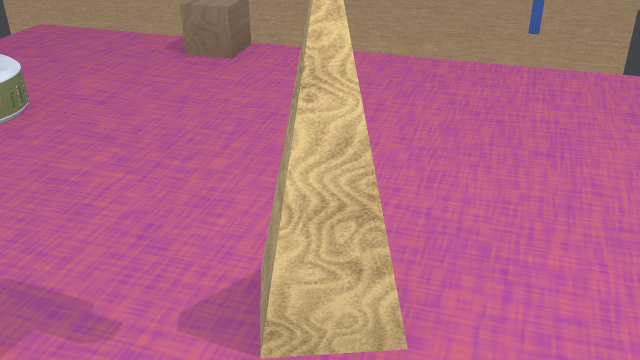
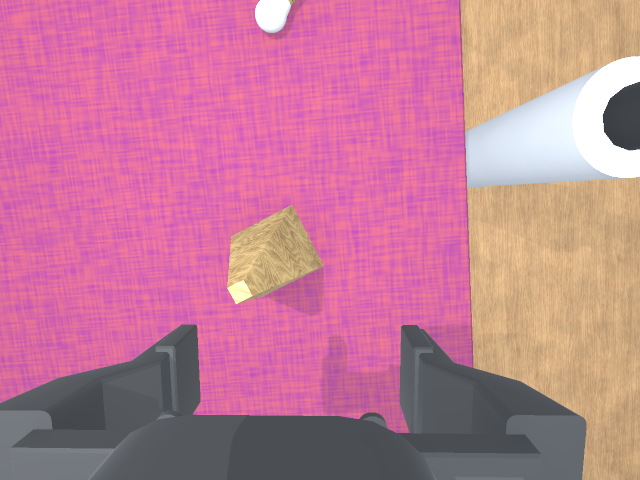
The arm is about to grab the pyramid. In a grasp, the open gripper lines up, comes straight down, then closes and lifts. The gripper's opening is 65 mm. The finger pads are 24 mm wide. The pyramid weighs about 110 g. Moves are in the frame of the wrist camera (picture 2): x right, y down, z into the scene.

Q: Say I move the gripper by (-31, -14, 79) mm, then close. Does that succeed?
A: Yes

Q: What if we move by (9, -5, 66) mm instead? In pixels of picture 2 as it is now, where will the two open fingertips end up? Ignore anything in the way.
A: (260, 309) and (390, 309)
